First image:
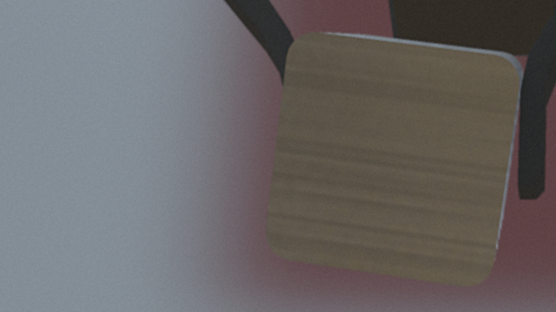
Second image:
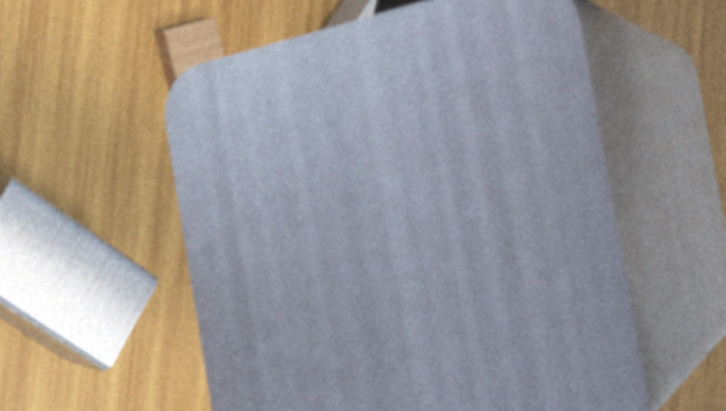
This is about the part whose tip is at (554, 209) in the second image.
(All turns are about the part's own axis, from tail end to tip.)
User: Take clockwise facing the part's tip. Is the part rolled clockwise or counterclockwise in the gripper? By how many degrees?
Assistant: 8.8° clockwise
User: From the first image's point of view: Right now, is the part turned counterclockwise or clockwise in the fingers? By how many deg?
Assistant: 8.8° clockwise
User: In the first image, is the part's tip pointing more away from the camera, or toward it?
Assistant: toward
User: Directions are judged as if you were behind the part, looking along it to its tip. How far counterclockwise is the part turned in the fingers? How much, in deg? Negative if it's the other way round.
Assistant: 8.8
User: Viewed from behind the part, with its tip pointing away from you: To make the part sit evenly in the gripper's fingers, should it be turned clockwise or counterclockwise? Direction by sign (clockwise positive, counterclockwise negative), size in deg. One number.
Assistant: 8.8
